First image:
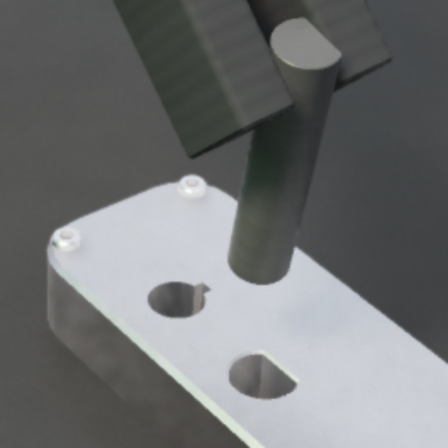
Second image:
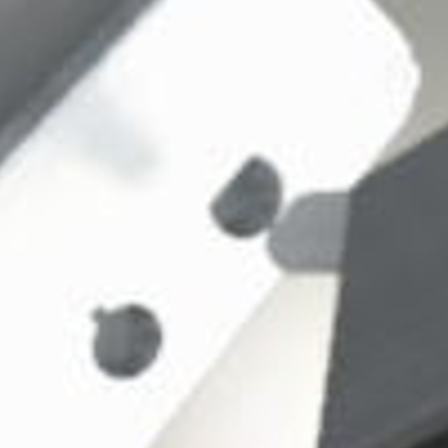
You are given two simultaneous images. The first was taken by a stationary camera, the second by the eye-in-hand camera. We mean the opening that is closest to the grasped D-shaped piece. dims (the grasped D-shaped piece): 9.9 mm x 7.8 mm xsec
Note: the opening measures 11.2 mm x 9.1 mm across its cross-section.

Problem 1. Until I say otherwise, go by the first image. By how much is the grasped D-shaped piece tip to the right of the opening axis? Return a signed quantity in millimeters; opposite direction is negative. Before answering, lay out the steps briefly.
Tip at (258, 260), opening at (263, 374)
Gap along the axis ≈ 20.8 mm
Pushed straight in, it lands at (249, 362)
Its miss has a component of 14.7 px to the left
Scale that way ≈ 6.2 px/mm
Offset = 14.7 / 6.2 = 2.4 mm
Final answer: -2.4
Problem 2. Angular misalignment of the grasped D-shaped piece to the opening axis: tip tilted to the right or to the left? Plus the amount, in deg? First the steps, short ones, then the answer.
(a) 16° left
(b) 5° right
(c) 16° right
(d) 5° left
Tip at (258, 260)
30 mm back along its center line: (288, 125)
If it were straight, that would be at (272, 96)
The difference has a component of 18.5 px to the right
At about 7.05 px/mm, that's 18.5 / 7.05 = 2.6 mm
Its back end leans asin(2.6 / 30) = 5° that way, so its tip points to the left
Final answer: d
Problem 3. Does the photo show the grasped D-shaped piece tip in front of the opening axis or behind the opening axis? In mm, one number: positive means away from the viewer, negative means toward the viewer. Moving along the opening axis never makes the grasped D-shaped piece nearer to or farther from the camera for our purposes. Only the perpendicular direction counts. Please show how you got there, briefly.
The first image: tip at (258, 260), opening at (263, 374)
The second image: tip at (293, 232), opening at (247, 196)
Let g be the gap along the axis, d the offset away from the first image's camera, and s the offset to the right in the first image
s ≈ -2.4 mm
In the first image it looks 17.5 mm out along the axis: 0.75 g + 0.66 d = 17.5
In the second image it looks 6.3 mm out along the axis: 0.39 g - 0.88 d - 0.28 s = 6.3
Solving: g = 20.8 mm, d = 2.8 mm
Final answer: 2.8
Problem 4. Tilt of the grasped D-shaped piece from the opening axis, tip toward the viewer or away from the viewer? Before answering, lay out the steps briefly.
If it were straight, the grasped D-shaped piece would be seen about 52° from end-on
It's seen about 41° from end-on
Its back end leans 52 - 41 = 11° toward the viewer, so its tip points away from the viewer
Final answer: Away
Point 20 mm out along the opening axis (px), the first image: (272, 277)
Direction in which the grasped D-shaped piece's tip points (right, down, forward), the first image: [-0.05, 0.59, 0.80]
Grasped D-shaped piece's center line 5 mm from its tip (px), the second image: (318, 230)
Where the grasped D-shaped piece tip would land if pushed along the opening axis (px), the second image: (229, 217)
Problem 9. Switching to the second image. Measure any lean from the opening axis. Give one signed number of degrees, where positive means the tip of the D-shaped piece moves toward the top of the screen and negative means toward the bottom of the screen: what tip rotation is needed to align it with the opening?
9
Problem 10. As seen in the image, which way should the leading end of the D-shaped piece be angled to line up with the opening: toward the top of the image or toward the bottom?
top
